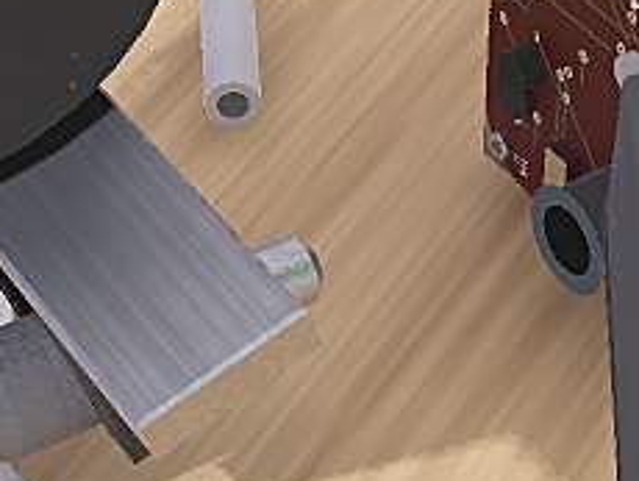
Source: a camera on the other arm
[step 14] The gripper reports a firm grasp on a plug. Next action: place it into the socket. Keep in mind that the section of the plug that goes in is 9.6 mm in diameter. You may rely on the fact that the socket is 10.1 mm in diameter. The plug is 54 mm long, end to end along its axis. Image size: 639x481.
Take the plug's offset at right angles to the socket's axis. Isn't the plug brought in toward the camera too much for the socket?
No

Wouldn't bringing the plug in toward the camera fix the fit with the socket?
Yes

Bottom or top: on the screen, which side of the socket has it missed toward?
top

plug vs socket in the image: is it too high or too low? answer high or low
high

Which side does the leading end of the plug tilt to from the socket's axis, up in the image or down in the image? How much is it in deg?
1 deg down

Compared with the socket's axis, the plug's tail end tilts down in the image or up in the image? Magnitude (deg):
1 deg up

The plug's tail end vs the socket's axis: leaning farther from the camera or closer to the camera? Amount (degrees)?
2 deg farther

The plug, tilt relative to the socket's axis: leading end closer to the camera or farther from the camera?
closer

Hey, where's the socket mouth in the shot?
[567, 240]

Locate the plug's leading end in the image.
[310, 264]

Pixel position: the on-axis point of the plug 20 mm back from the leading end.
[176, 322]

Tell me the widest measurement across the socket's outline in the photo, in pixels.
76

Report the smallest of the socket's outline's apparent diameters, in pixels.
37

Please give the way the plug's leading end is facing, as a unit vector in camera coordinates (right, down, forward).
[0.85, -0.40, 0.35]

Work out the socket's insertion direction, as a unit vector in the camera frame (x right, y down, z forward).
[0.82, -0.42, 0.38]

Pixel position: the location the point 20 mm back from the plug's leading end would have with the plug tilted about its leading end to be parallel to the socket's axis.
[179, 324]

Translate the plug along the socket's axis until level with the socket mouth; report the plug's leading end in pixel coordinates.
[502, 177]

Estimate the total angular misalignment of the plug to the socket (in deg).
2
